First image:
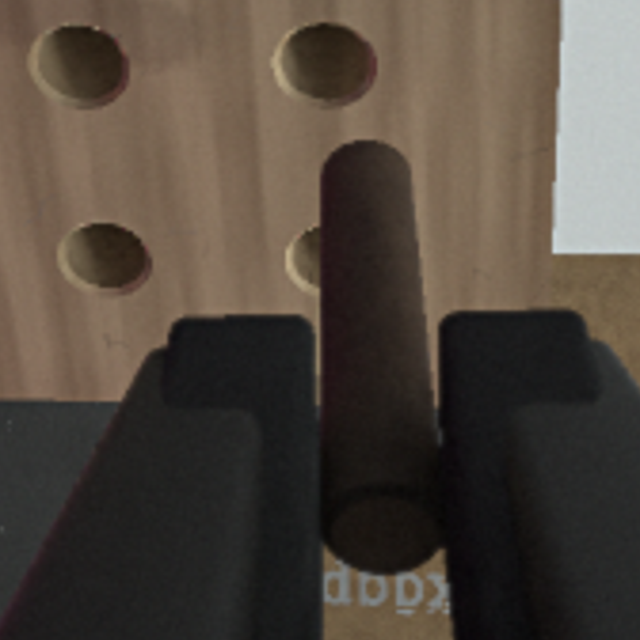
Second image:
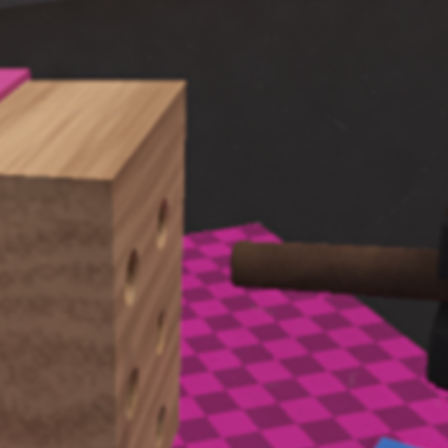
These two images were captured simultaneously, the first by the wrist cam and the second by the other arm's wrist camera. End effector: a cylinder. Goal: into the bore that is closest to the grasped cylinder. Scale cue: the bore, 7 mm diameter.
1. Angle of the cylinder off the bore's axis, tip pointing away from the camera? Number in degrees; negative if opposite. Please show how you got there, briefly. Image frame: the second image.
If it were straight, the cylinder would be seen about 83° from end-on
It's seen about 81° from end-on
Its tail end leans 83 - 81 = 2° nearer to the camera, so its tip points further from the camera
So: 2

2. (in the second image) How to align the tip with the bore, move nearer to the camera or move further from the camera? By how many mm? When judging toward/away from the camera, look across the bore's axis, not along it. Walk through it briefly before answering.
The second image: tip at (233, 263), bore at (132, 277)
The first image: tip at (365, 173), bore at (324, 65)
Let g be the gap along the axis, d the offset away from the second image's camera, and s the offset downward in the second image
s ≈ -3.0 mm
In the second image it looks 12.7 mm out along the axis: 0.98 g + 0.22 d = 12.7
In the first image it looks 7.0 mm out along the axis: 0.54 g + 0.79 d - 0.3 s = 7.0
Solving: g = 13.3 mm, d = -1.3 mm
So: 1.3 mm further

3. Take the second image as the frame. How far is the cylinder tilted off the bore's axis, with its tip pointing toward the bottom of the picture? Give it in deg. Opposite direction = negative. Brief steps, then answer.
Tip at (233, 263)
20 mm back along its center line: (405, 273)
If it were straight, that would be at (404, 278)
The difference has a component of 4.6 px toward the top of the picture
At about 8.29 px/mm, that's 4.6 / 8.29 = 0.6 mm
Its tail end leans asin(0.6 / 20) = 2° that way, so its tip points toward the bottom of the picture
So: 2
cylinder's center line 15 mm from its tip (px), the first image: (373, 326)
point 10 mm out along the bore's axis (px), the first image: (319, 142)
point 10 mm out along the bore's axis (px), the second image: (206, 284)
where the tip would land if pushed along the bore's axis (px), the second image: (132, 255)
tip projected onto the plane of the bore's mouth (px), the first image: (368, 67)
